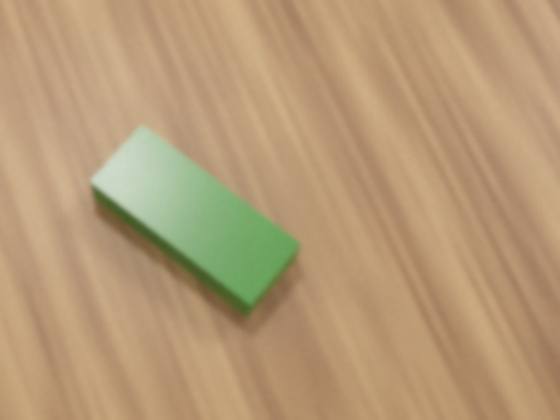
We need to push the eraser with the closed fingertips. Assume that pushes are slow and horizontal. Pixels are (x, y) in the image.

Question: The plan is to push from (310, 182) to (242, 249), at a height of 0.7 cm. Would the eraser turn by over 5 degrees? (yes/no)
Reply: yes
